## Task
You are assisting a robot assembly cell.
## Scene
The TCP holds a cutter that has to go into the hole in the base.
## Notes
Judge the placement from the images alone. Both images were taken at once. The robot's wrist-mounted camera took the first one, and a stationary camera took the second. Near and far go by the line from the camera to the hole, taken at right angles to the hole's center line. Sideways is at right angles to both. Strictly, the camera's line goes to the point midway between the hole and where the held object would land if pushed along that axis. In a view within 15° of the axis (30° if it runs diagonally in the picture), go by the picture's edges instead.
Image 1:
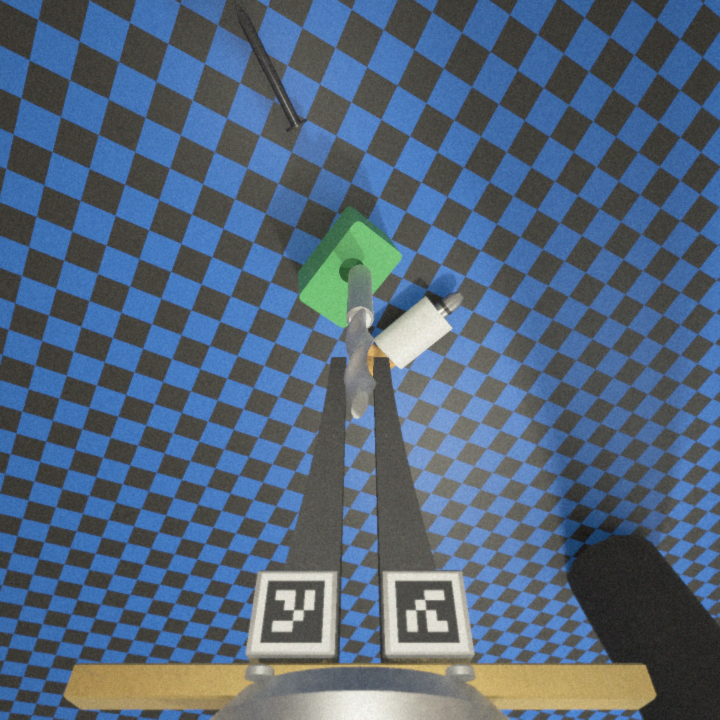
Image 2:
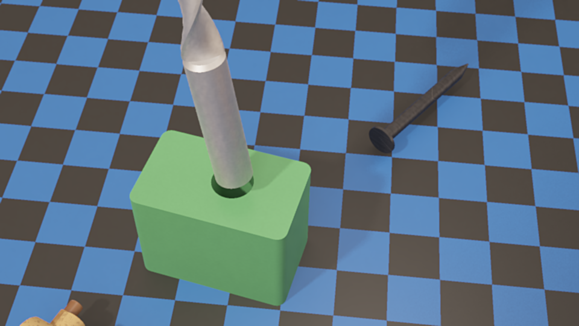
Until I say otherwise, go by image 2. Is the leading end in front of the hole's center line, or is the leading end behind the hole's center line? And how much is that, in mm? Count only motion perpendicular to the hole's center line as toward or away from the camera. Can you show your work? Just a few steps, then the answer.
Image 2: leading end at (234, 176), hole at (232, 181)
Image 1: leading end at (359, 274), hole at (352, 270)
Let g be the gap along the axis, d the offset away from image 2's camera, and s the offset to the right in image 2
s ≈ 0.7 mm
In image 2 it looks 1.1 mm out along the axis: 0.62 g + 0.78 d = 1.1
In image 1 it looks 2.7 mm out along the axis: 0.32 g - 0.55 d - 0.77 s = 2.7
Solving: g = 5.3 mm, d = -2.8 mm
Answer: In front, 2.8 mm
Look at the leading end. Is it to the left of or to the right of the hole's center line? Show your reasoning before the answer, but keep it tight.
Leading end at (234, 176), hole at (232, 181)
Gap along the axis ≈ 5.3 mm
Pushed straight in, it lands at (235, 189)
Its miss has a component of 2.6 px to the right
Scale that way ≈ 3.7 px/mm
Offset = 2.6 / 3.7 = 0.7 mm
Answer: Right
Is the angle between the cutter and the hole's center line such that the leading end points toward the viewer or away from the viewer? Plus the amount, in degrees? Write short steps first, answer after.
If it were straight, the cutter would be seen about 39° from end-on
It's seen about 45° from end-on
Its back end leans 45 - 39 = 6° away from the viewer, so its leading end points toward the viewer
Answer: Toward, 6°
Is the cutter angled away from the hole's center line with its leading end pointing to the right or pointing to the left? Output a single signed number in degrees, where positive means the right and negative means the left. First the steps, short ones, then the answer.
Leading end at (234, 176)
50 mm back along its center line: (195, 23)
If it were straight, that would be at (226, 34)
The difference has a component of 30.1 px to the left
At about 4.54 px/mm, that's 30.1 / 4.54 = 6.6 mm
Its back end leans asin(6.6 / 50) = 8° that way, so its leading end points to the right
Answer: 8
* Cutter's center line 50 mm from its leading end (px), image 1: (359, 331)
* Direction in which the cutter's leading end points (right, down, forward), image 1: [0.00, -0.55, 0.84]
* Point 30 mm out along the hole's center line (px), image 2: (227, 105)
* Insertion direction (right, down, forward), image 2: [-0.01, 0.64, 0.77]
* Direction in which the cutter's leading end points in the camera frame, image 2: [0.13, 0.69, 0.71]
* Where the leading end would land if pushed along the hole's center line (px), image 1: (358, 270)
